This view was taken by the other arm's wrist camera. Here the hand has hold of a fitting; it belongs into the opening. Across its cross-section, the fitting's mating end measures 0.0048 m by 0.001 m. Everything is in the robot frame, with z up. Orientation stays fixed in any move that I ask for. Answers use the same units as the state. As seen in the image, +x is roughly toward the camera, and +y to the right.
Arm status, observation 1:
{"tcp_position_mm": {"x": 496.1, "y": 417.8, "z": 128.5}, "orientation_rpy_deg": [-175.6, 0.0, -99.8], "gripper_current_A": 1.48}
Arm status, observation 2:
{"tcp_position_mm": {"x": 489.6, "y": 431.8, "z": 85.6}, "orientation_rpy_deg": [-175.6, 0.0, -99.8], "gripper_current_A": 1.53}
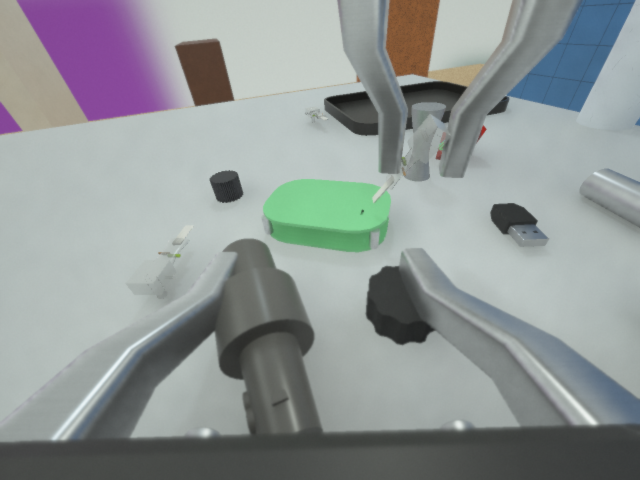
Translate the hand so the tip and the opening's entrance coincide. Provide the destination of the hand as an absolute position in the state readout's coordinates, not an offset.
{"x": 490.5, "y": 426.3, "z": 79.1}
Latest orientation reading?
[-175.6, 0.0, -99.8]
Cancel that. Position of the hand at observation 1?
{"x": 496.1, "y": 417.8, "z": 128.5}
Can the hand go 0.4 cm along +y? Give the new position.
{"x": 489.6, "y": 435.8, "z": 85.6}
